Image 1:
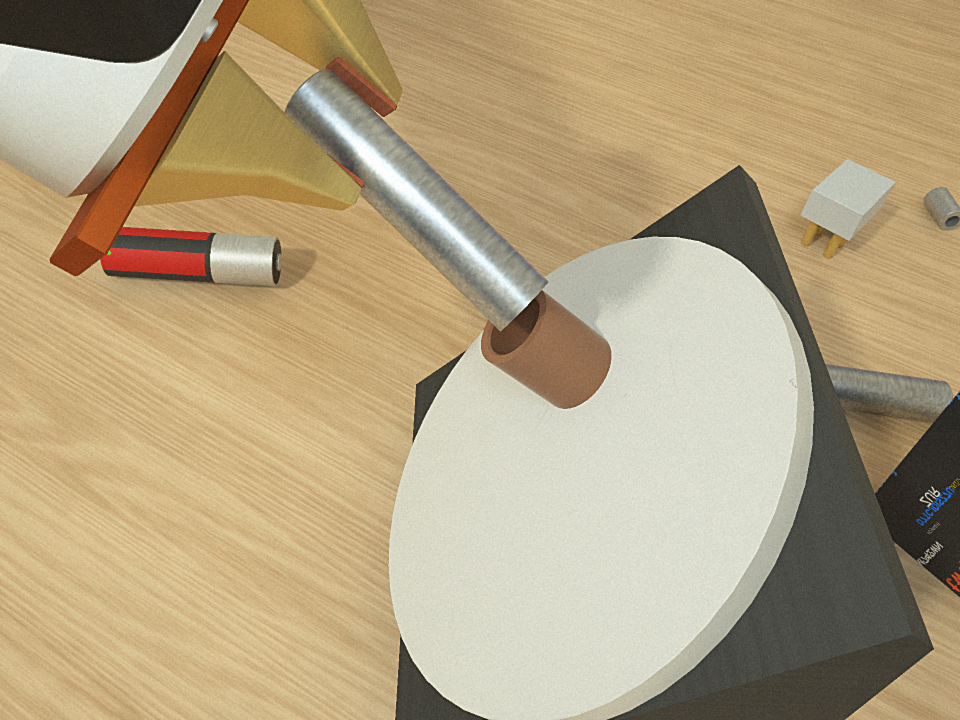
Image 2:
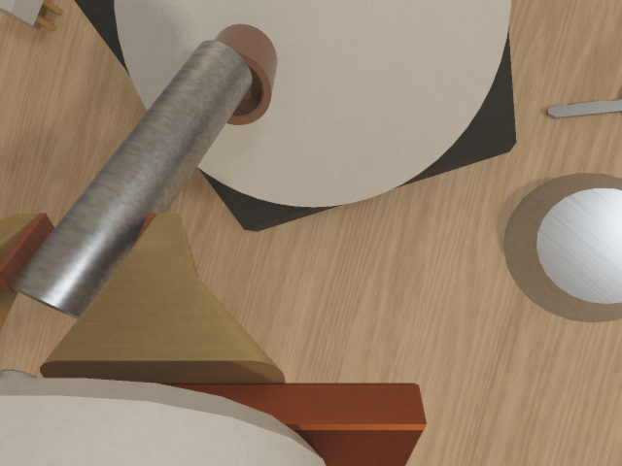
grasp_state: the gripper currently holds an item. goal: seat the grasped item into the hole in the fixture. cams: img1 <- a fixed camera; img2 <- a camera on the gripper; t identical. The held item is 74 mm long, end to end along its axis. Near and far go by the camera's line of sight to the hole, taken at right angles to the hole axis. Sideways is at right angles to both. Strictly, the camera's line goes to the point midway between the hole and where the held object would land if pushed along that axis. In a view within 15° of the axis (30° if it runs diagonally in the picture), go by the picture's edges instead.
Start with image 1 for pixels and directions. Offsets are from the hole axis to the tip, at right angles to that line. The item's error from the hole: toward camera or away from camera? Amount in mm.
Toward camera, 6.9 mm.
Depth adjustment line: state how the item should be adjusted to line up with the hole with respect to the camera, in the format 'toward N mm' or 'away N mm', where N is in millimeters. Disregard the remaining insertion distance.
away 6.9 mm
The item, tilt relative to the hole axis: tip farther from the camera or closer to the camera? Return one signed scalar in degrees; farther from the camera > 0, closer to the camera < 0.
-31
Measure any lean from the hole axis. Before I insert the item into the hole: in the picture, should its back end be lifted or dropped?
Dropped
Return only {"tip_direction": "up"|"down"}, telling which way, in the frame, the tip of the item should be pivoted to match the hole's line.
{"tip_direction": "up"}
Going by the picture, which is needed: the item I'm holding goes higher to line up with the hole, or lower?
lower
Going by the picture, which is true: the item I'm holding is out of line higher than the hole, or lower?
higher
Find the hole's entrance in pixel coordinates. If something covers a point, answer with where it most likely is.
(512, 324)
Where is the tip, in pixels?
(524, 306)
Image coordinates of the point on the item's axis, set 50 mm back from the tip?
(379, 164)
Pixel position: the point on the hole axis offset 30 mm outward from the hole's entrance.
(426, 262)
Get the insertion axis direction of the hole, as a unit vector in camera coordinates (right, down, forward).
[0.71, 0.47, 0.52]
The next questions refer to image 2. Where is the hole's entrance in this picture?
(233, 90)
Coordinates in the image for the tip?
(224, 67)
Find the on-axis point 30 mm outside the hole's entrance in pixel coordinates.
(215, 141)
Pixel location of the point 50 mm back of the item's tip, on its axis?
(120, 211)
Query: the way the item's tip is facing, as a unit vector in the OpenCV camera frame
[0.40, -0.83, 0.38]
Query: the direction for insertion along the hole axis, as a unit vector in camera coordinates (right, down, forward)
[0.00, -0.69, 0.73]
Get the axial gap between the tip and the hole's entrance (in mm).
4.7 mm
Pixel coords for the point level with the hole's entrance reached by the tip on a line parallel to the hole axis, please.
(227, 61)
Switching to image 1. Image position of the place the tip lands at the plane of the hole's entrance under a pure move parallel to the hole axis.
(537, 316)
